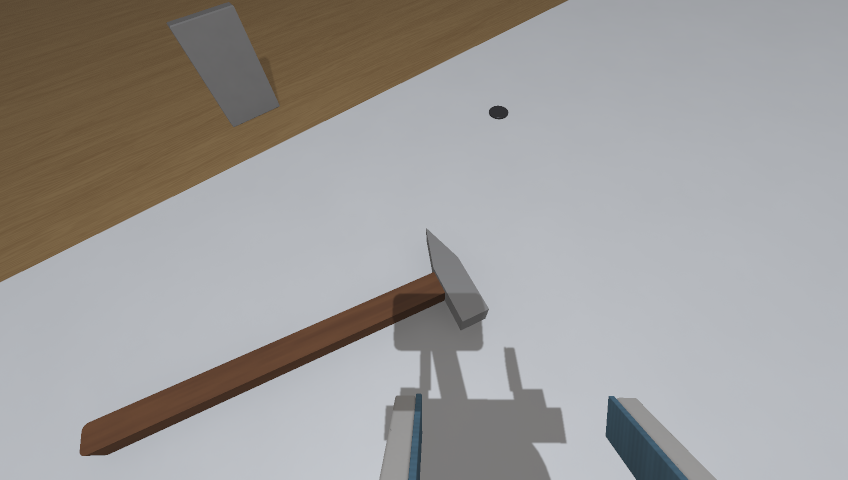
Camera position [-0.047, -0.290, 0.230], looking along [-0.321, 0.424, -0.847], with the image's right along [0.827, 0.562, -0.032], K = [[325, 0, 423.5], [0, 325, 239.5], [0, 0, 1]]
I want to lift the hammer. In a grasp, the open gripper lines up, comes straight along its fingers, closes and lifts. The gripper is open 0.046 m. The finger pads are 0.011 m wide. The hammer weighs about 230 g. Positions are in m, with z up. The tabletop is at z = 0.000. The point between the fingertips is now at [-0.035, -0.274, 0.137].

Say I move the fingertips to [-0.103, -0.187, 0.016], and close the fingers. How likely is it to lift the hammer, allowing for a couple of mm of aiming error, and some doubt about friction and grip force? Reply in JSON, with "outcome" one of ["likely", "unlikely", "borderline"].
{"outcome": "borderline"}

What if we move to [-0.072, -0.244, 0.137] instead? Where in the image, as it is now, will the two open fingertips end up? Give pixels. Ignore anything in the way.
[382, 255] and [523, 255]

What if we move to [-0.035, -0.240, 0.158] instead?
[499, 273] and [694, 272]
